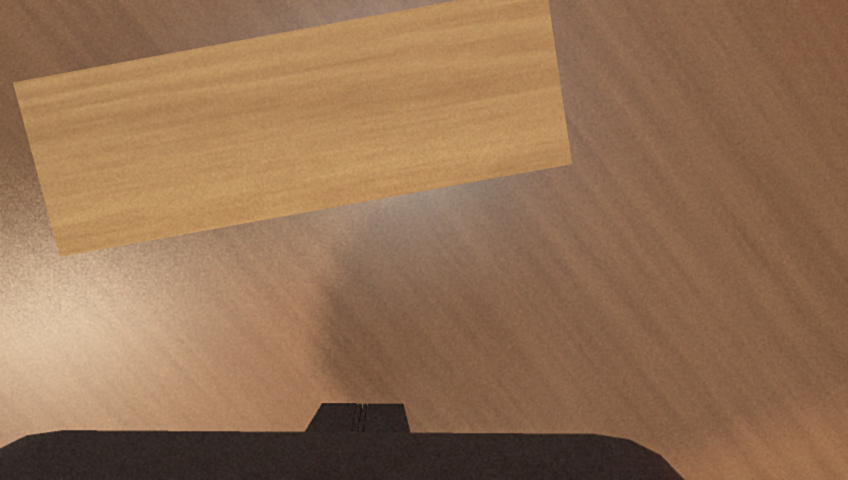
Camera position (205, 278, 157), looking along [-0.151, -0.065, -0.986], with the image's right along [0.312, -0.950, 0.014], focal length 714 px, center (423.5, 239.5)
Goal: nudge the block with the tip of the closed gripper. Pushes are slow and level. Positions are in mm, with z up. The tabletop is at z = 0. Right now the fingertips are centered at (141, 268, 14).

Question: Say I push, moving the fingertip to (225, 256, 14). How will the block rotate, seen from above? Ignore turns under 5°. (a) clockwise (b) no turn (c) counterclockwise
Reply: c

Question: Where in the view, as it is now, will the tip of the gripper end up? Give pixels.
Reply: (553, 54)

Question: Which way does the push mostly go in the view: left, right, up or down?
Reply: up

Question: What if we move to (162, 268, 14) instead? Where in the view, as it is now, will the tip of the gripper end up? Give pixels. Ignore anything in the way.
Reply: (393, 334)

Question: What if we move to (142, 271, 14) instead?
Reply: (352, 418)

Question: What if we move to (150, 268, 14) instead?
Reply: (376, 385)
